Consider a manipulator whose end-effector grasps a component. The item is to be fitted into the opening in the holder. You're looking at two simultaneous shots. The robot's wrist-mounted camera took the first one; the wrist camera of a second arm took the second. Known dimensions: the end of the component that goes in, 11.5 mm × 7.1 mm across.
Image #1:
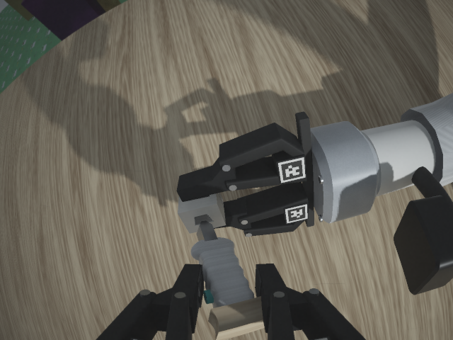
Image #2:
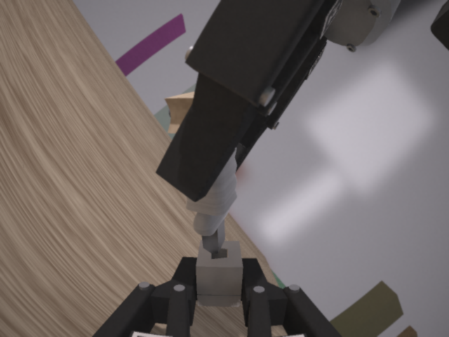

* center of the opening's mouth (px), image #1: (202, 219)
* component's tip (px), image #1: (203, 222)
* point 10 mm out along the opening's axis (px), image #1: (202, 231)
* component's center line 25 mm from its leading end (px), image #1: (214, 253)
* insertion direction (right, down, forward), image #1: [-0.11, -0.60, 0.80]
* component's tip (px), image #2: (215, 250)
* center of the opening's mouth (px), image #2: (219, 252)
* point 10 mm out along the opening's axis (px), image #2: (219, 234)
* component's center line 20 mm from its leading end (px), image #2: (213, 217)
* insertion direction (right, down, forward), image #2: [-0.03, 0.98, 0.19]
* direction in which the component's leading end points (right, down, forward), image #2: [0.03, 0.92, 0.40]
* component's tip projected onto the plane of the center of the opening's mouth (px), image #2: (215, 252)
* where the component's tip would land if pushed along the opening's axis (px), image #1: (203, 221)
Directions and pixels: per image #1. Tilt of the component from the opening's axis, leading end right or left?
left
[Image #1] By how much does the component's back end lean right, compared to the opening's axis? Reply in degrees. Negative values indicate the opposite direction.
+13
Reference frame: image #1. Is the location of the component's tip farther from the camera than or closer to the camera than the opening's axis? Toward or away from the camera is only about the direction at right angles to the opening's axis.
farther
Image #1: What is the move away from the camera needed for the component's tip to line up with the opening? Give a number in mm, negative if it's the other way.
-2
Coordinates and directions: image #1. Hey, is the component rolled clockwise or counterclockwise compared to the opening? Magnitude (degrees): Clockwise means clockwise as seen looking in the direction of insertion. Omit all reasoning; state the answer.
23° clockwise
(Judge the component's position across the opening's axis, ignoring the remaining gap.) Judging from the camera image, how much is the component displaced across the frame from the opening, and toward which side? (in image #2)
2 mm toward the left
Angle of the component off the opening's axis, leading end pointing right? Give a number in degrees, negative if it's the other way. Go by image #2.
+4
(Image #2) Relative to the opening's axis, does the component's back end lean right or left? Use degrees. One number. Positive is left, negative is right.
+4
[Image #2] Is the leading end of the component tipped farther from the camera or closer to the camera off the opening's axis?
farther
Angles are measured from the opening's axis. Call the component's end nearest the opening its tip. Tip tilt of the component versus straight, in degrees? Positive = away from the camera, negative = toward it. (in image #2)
+12°
